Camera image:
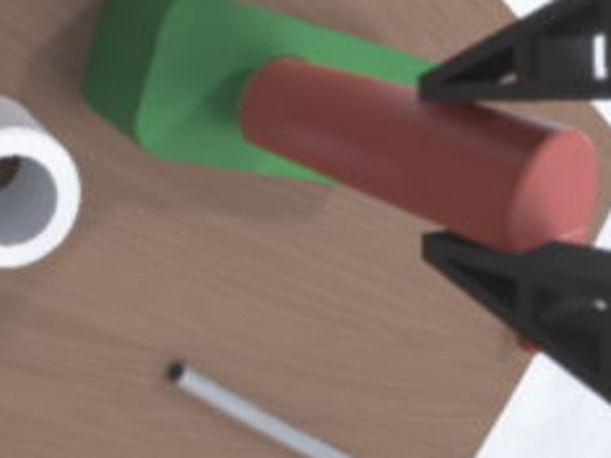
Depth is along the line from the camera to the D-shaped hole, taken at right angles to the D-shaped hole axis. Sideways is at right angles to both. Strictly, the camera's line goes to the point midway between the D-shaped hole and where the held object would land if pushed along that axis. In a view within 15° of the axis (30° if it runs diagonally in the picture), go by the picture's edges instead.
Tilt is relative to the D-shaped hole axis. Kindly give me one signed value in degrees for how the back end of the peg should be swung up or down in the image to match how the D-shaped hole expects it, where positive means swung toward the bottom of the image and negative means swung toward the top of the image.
+3°
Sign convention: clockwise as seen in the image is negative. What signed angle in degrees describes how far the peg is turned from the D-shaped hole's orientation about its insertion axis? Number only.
14
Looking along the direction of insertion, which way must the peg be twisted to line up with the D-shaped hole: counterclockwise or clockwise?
clockwise
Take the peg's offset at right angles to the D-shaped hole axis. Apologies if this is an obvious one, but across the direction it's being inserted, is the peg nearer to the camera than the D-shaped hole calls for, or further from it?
nearer
